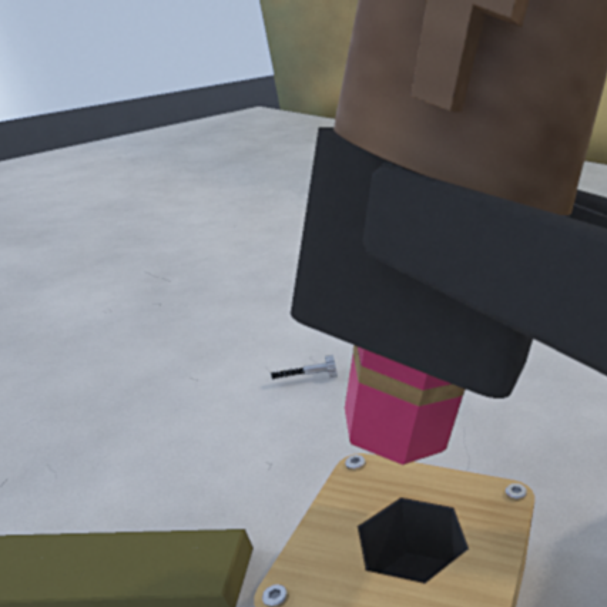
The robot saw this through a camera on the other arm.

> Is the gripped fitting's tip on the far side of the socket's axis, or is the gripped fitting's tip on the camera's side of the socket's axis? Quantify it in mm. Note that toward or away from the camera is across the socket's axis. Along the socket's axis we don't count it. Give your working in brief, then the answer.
Tip at (394, 432), socket at (412, 537)
Gap along the axis ≈ 25.9 mm
Pushed straight in, it lands at (403, 511)
Its miss has a component of 26.9 px away from the camera
Scale that way ≈ 2.88 px/mm
Offset = 26.9 / 2.88 = 9.3 mm
Answer: 9.3 mm to the far side
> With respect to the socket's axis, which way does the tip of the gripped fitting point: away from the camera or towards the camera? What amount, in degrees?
4° towards
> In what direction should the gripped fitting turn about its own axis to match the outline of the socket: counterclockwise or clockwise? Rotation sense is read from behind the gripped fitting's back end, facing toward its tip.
counterclockwise
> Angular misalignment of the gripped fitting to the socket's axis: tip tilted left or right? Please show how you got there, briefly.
Tip at (394, 432)
50 mm back along its center line: (450, 185)
If it were straight, that would be at (366, 180)
The difference has a component of 85.1 px right
At about 6.17 px/mm, that's 85.1 / 6.17 = 13.8 mm
Its back end leans asin(13.8 / 50) = 16° that way, so its tip points left
Answer: left
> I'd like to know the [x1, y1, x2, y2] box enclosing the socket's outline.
[360, 499, 465, 580]
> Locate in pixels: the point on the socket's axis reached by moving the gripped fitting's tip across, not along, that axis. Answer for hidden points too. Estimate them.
(404, 459)
